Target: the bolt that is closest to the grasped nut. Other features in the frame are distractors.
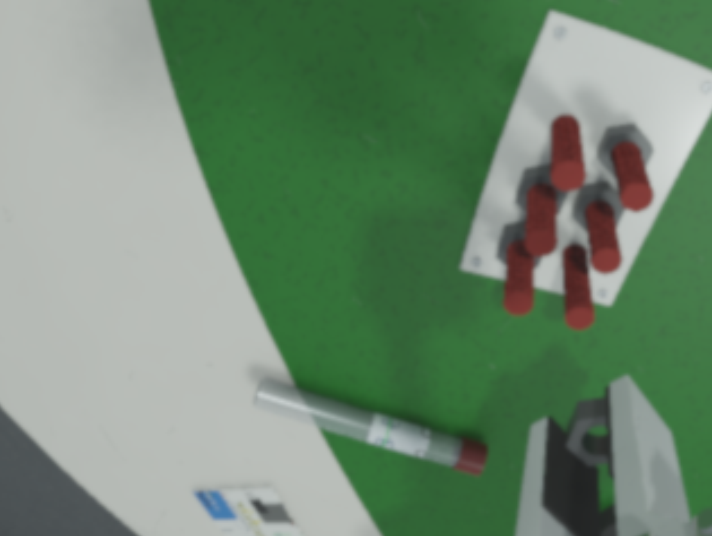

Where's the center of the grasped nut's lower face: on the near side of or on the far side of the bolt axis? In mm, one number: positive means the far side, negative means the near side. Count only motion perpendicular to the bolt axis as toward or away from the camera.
-0.2
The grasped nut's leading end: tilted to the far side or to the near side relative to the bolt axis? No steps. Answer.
Far side
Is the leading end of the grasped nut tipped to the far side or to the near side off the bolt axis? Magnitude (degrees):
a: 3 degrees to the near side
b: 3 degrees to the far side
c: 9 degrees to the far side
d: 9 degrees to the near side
c
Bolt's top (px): [580, 318]
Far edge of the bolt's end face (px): [581, 330]
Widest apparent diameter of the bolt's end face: 30 px
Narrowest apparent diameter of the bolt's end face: 23 px
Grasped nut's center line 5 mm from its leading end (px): [600, 432]
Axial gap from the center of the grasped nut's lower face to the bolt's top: 45.0 mm
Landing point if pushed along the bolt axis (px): [589, 317]
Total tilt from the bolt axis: 9 degrees
